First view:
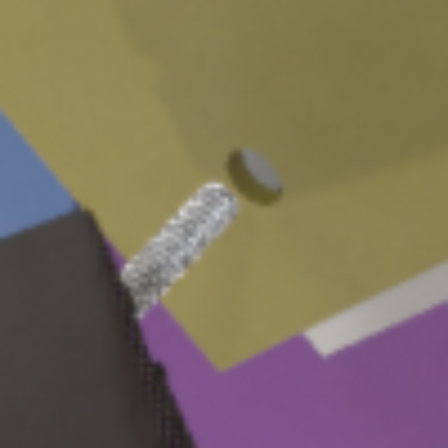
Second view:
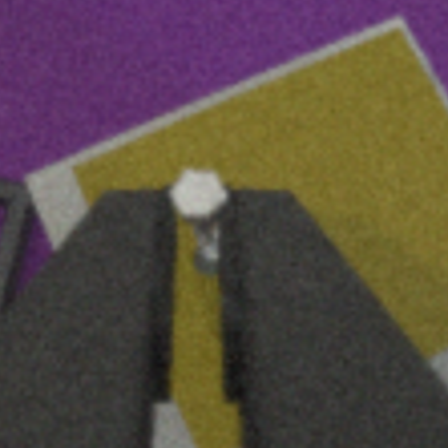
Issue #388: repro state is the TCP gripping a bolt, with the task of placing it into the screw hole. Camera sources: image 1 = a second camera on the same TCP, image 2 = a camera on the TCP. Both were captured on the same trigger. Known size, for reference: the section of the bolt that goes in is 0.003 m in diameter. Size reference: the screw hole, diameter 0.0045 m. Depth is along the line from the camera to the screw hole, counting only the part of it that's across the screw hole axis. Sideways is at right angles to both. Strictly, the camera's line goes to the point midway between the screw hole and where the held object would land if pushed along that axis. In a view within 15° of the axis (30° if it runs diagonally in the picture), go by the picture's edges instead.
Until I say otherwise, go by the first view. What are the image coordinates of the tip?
[222, 199]
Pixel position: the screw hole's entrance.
[254, 177]
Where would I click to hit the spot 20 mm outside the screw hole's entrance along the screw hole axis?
[67, 353]
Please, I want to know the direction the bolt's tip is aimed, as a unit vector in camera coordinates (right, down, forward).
[0.60, -0.64, 0.48]
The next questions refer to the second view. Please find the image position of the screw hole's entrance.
[210, 257]
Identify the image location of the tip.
[212, 250]
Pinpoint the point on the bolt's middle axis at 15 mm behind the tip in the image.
[203, 215]
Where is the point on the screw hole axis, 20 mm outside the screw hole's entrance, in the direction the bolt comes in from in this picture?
[207, 213]
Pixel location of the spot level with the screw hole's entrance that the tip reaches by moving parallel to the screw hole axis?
[213, 256]
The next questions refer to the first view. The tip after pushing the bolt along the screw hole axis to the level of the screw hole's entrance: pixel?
[249, 173]
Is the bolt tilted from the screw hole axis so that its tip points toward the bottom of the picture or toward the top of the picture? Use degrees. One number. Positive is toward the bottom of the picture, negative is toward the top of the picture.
-2
